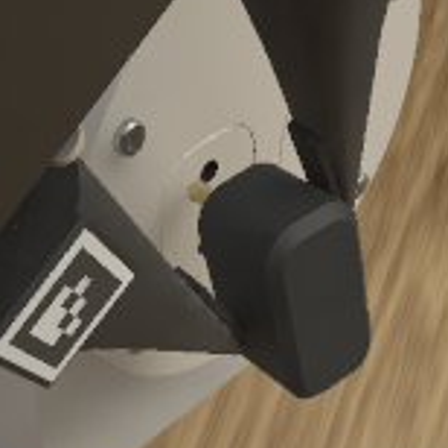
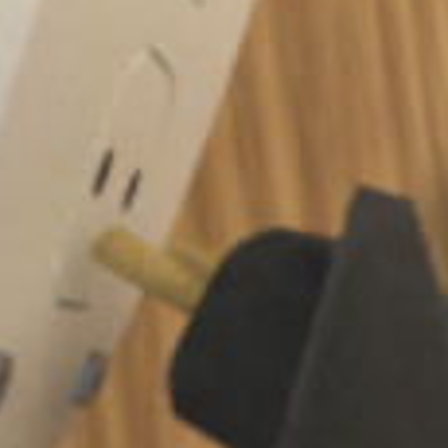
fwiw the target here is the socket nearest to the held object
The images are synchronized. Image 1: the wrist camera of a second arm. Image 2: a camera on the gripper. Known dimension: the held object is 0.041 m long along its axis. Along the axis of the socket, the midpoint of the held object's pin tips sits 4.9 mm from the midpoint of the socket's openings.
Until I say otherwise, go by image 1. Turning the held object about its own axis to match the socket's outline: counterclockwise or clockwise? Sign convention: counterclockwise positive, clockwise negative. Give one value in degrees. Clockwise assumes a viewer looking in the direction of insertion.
-6.5
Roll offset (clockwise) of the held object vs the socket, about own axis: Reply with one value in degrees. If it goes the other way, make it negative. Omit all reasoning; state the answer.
-6.5
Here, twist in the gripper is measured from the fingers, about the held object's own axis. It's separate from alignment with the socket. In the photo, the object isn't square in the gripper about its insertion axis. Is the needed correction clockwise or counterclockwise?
Counterclockwise
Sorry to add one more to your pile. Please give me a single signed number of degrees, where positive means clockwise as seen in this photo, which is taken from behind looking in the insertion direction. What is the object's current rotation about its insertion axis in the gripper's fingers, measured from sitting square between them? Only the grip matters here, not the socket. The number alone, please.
25.7
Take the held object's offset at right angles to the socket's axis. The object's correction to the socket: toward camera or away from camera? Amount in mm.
Away from camera, 4.6 mm.
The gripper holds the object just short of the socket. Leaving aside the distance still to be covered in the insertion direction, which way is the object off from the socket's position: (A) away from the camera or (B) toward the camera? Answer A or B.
B
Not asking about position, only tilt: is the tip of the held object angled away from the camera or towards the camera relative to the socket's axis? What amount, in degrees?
17.2 degrees away
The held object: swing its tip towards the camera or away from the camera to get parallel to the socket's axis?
towards
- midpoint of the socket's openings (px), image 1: (207, 209)
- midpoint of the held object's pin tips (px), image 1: (205, 229)
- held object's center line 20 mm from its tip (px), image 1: (261, 266)
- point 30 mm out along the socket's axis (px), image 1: (312, 280)
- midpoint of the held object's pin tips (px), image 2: (139, 246)
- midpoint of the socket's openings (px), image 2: (118, 182)
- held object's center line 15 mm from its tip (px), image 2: (251, 311)
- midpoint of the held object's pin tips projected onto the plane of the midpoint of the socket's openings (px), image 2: (97, 232)
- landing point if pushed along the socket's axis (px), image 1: (188, 217)
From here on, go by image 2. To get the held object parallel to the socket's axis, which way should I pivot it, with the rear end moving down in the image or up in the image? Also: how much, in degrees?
10.0 degrees up
